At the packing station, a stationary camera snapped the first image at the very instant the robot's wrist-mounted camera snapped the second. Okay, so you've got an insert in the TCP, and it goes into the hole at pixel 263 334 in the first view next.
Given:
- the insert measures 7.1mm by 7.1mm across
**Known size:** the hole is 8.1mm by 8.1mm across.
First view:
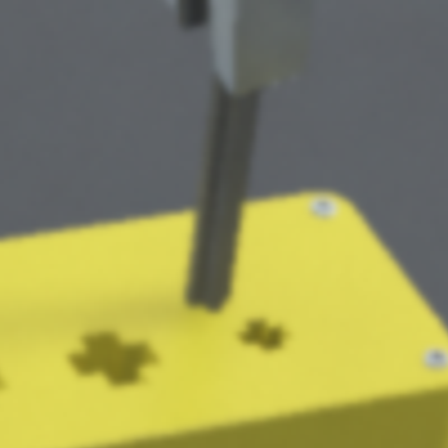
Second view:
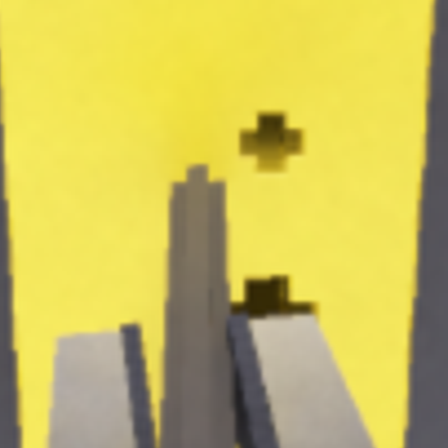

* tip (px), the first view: (206, 302)
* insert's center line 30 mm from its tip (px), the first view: (229, 137)
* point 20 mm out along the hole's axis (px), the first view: (281, 226)
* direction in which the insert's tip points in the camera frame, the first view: [-0.06, 0.73, 0.68]
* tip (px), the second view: (198, 190)
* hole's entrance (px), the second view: (271, 143)
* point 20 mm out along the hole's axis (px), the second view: (279, 202)
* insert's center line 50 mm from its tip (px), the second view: (197, 367)
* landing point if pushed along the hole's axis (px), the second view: (198, 187)
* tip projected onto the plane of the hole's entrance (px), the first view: (206, 306)

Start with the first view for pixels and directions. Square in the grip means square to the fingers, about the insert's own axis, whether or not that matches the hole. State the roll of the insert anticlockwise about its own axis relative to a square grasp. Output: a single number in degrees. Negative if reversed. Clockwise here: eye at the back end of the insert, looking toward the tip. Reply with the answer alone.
0

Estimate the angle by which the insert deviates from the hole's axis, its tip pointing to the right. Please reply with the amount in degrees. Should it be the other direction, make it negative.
0

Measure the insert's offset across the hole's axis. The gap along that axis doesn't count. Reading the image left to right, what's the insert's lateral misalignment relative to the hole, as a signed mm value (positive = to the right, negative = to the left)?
-9.5 mm

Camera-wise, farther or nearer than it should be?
Farther

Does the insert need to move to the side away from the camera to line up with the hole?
No

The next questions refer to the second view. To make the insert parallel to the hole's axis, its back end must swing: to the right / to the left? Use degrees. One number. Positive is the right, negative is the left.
1
